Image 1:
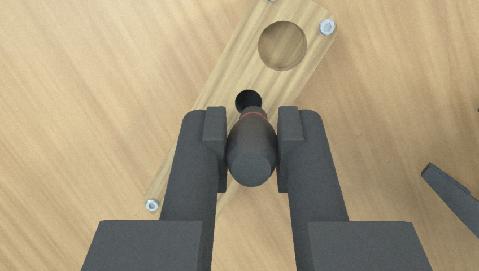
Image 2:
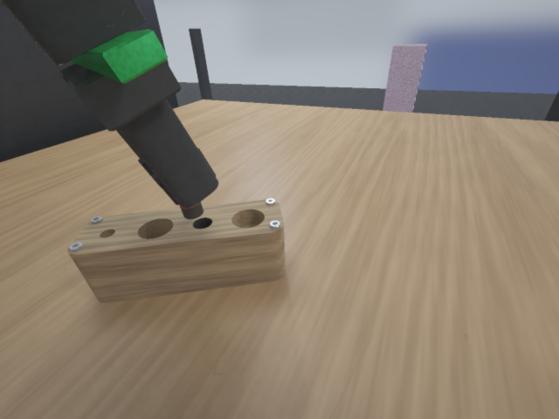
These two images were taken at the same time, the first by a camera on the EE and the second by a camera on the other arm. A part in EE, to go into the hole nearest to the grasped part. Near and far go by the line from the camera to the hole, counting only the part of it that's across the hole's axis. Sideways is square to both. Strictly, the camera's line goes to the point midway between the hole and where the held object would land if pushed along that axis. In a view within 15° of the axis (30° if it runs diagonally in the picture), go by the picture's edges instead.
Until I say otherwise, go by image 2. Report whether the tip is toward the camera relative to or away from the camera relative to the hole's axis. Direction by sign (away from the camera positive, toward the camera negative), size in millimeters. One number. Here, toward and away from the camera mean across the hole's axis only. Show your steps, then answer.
Image 2: tip at [194, 213], hole at [202, 223]
Image 1: tip at [253, 118], hole at [248, 102]
Let g be the gap along the axis, d the offset away from image 2's camera, and s the offset to the right in image 2
s ≈ -3.4 mm
In image 2 it looks 6.3 mm out along the axis: 0.83 g + 0.55 d + 0.01 s = 6.3
In image 1 it looks 2.0 mm across the axis (right is positive): -0.96 d + 0.29 s = 2.0
Solving: g = 9.7 mm, d = -3.1 mm
=> -3.1

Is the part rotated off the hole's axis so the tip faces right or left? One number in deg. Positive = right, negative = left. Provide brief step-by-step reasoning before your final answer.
Tip at [194, 213]
10 mm back along its center line: [188, 199]
If it were straight, that would be at [190, 198]
The difference has a component of 1.6 px left
At about 1.9 px/mm, that's 1.6 / 1.9 = 0.8 mm
Its tail end leans asin(0.8 / 10) = 5° that way, so its tip points right
=> 5

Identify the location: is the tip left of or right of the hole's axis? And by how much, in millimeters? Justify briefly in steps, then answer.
Tip at [194, 213], hole at [202, 223]
Gap along the axis ≈ 9.6 mm
Pushed straight in, it lands at [197, 227]
Its miss has a component of 6.0 px left
Scale that way ≈ 1.74 px/mm
Offset = 6.0 / 1.74 = 3.4 mm
=> 3.4 mm left

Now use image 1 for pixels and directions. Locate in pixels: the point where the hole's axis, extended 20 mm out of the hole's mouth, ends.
[248, 115]

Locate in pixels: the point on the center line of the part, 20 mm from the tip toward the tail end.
[252, 138]

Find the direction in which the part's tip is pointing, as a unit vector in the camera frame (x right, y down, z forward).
[0.05, -0.41, 0.91]

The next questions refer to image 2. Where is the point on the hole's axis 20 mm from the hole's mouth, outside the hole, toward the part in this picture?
[195, 194]

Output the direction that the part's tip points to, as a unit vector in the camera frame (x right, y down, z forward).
[0.13, 0.82, 0.56]

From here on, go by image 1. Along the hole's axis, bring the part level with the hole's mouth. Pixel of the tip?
[253, 112]
